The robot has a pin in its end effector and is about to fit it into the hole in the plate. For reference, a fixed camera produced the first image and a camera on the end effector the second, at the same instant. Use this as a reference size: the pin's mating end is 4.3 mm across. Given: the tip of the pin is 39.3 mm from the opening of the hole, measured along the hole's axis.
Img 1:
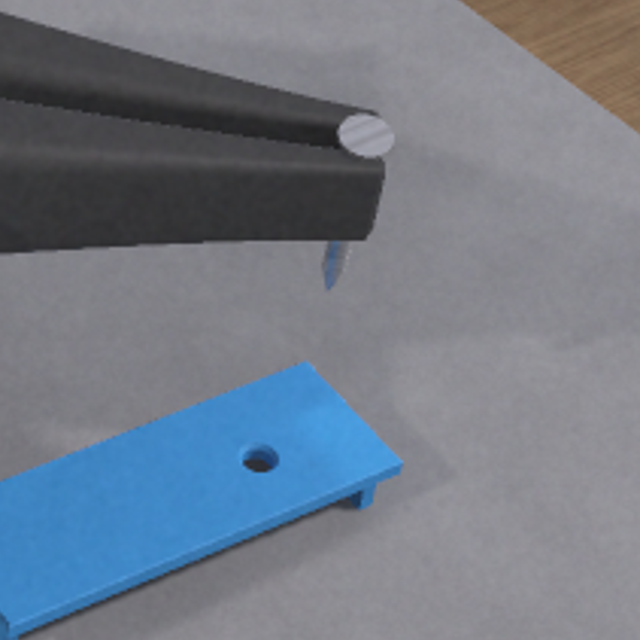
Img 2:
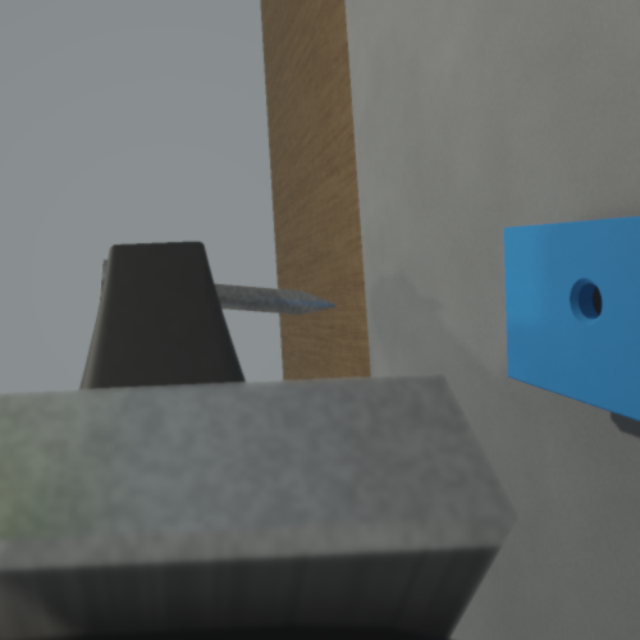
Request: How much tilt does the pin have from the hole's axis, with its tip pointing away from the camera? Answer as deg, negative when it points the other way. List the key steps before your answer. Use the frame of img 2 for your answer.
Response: If it were straight, the pin would be seen about 74° from end-on
It's seen about 68° from end-on
Its tail end leans 74 - 68 = 6° toward the camera, so its tip points away from the camera
Answer: 6

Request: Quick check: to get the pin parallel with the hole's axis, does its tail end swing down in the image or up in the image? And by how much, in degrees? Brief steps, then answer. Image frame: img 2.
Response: Tip at [335, 305]
30 mm back along its center line: [168, 292]
If it were straight, that would be at [166, 313]
The difference has a component of 21.3 px up in the image
At about 5.73 px/mm, that's 21.3 / 5.73 = 3.7 mm
Its tail end leans asin(3.7 / 30) = 7° that way, so its tip points down in the image
Answer: 7 degrees down

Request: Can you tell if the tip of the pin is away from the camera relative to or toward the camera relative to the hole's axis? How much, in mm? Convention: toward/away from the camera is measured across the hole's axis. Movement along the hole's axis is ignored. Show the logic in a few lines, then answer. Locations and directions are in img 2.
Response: Img 2: tip at [335, 305], hole at [585, 301]
Img 1: tip at [327, 289], hole at [258, 457]
Let g be the gap along the axis, d the offset away from img 2's camera, and s the offset downward in img 2
s ≈ -1.4 mm
In img 2 it looks 36.9 mm out along the axis: 0.82 g + 0.57 d = 36.9
In img 1 it looks 6.5 mm across the axis (right is positive): 0.66 d - 0.75 s = 6.5
Solving: g = 39.3 mm, d = 8.3 mm
Answer: 8.3 mm away
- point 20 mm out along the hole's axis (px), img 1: [273, 380]
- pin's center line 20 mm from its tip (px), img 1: [345, 218]
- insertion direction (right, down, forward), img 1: [-0.07, 0.77, 0.64]
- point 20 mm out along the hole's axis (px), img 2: [466, 307]
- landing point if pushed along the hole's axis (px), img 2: [553, 294]
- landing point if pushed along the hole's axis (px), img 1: [296, 445]
